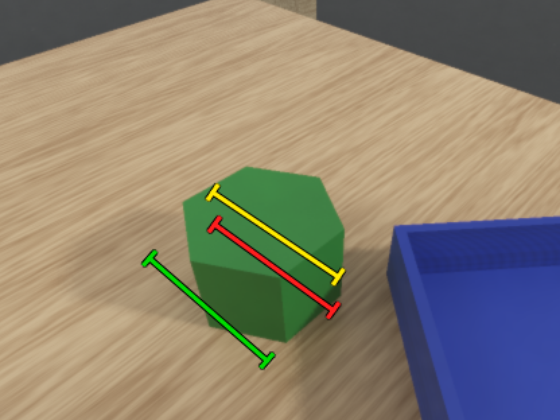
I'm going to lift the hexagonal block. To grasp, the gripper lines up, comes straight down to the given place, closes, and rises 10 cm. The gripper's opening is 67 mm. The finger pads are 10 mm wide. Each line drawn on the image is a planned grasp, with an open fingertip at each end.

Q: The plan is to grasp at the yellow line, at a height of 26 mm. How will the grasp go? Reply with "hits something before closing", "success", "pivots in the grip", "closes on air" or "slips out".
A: success
